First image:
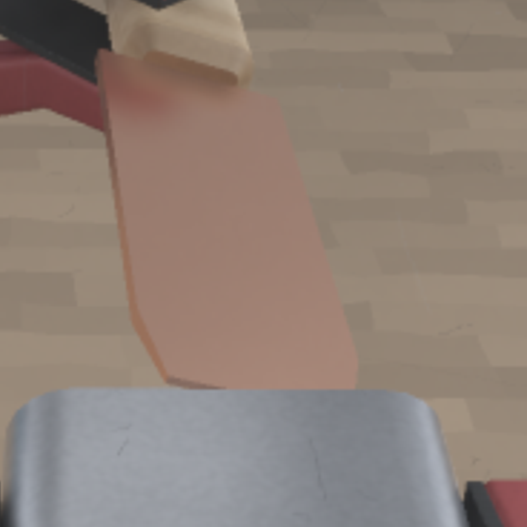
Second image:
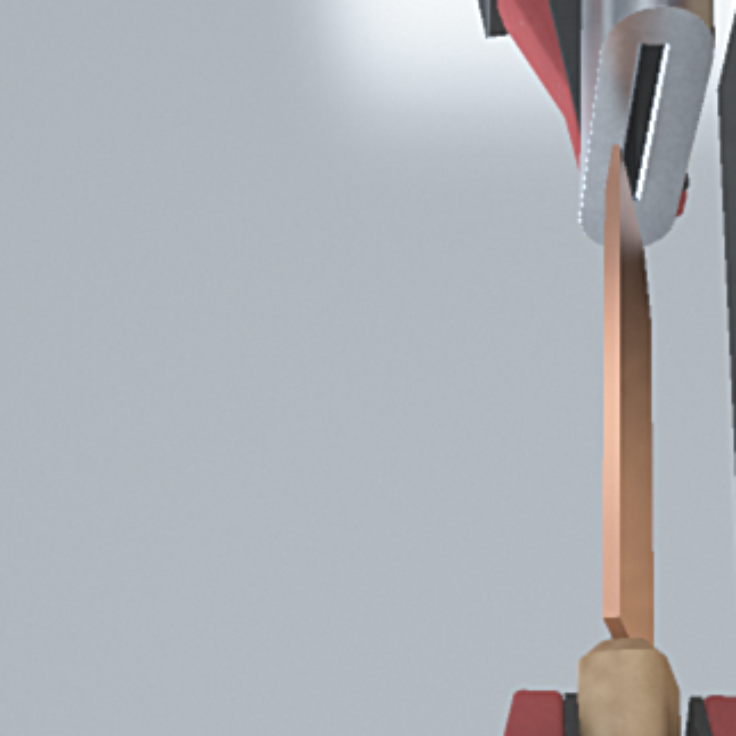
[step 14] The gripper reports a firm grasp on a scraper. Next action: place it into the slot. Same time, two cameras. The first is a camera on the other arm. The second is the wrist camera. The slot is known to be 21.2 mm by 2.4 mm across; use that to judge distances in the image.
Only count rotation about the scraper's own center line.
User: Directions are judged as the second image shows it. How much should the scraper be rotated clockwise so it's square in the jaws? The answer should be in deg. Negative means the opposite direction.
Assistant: +16
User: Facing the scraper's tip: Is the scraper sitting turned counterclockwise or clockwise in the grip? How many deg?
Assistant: Clockwise, 16 degrees
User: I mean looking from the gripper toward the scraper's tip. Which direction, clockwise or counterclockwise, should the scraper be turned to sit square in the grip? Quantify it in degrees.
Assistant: Clockwise, 16 degrees
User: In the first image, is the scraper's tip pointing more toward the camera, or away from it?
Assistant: Toward
